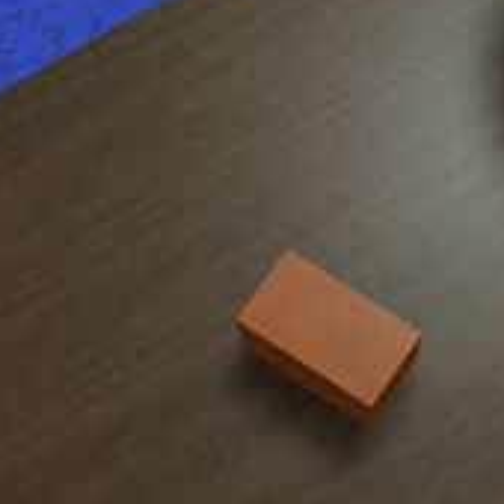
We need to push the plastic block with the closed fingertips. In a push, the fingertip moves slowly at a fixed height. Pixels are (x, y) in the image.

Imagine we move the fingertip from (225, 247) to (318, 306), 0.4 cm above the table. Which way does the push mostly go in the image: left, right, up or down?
right

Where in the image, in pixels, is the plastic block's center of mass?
(329, 339)

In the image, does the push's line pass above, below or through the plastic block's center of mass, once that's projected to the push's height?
Above it

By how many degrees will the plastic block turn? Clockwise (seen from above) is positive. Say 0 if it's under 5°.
14
